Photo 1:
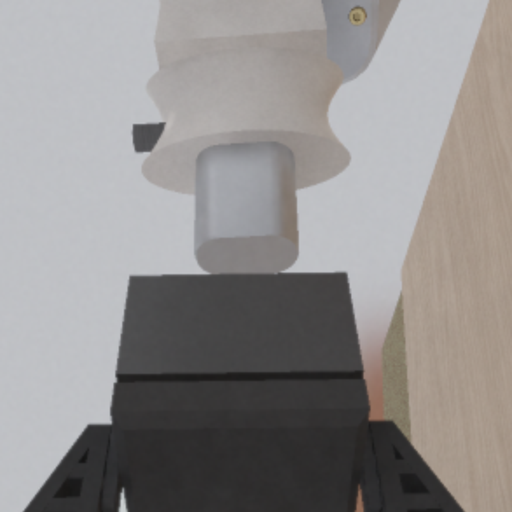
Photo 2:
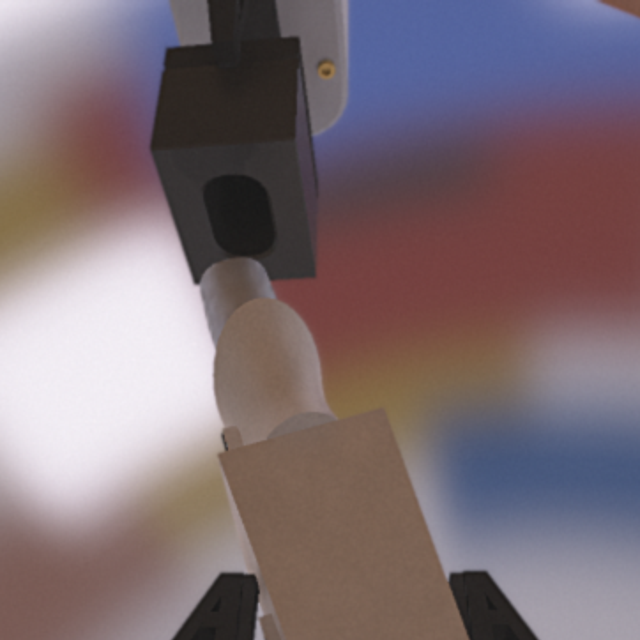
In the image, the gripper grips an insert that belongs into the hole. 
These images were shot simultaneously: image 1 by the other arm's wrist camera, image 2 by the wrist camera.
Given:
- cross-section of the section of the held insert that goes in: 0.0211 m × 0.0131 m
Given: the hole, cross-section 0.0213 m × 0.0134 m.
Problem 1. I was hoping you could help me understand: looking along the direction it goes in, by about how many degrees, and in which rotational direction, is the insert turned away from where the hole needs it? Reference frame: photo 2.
4° clockwise
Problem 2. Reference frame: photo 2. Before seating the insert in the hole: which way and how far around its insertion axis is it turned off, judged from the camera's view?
clockwise 4°
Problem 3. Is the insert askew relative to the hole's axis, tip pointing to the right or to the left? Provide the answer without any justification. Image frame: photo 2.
left
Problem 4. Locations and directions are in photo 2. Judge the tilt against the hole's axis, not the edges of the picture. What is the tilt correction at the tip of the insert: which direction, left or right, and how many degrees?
Right, 18°
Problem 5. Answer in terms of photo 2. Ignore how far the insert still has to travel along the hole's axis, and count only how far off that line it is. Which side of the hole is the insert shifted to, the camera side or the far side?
The camera side, 1.9 mm.
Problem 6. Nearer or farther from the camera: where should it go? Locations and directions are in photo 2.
farther
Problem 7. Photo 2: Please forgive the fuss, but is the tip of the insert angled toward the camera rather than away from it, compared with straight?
No
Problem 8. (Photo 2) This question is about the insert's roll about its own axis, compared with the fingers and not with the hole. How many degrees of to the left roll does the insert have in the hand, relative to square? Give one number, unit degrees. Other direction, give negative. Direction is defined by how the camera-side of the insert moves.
0
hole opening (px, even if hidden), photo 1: (238, 337)
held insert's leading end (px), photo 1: (246, 256)
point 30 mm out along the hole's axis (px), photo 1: (237, 243)
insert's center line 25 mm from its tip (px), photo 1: (245, 161)
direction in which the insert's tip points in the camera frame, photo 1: [0.00, 0.89, -0.46]
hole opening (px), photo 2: (239, 219)
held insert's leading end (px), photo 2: (235, 299)
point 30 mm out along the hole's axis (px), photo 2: (231, 328)
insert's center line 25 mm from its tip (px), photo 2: (270, 393)
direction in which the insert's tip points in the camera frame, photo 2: [-0.31, -0.82, 0.48]
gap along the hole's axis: 24.1 mm
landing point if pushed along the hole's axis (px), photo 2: (242, 212)
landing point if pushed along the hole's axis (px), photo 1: (248, 333)
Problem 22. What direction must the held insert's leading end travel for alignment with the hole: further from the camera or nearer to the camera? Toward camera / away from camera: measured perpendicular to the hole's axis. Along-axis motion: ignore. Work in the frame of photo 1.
further
